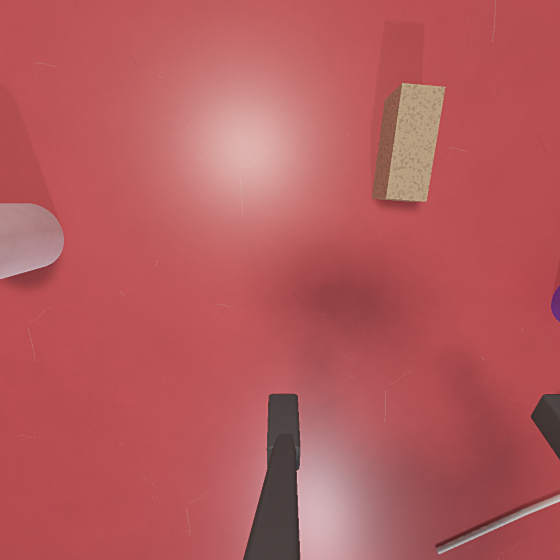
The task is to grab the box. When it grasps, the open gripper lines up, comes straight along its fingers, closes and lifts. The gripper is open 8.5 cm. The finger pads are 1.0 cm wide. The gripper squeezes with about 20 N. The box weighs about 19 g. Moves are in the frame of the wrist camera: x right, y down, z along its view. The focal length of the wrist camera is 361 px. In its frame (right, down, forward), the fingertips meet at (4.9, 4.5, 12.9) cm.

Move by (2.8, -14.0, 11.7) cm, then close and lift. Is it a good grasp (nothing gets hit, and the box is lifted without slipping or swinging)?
Yes.

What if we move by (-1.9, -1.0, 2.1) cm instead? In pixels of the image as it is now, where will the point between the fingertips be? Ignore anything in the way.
(351, 362)

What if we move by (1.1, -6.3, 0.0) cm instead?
(448, 229)

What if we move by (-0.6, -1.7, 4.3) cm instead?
(370, 337)

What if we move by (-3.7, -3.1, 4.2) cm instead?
(305, 308)

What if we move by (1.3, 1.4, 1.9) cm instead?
(430, 422)

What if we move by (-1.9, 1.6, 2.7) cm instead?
(348, 420)

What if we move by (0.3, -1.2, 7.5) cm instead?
(372, 337)
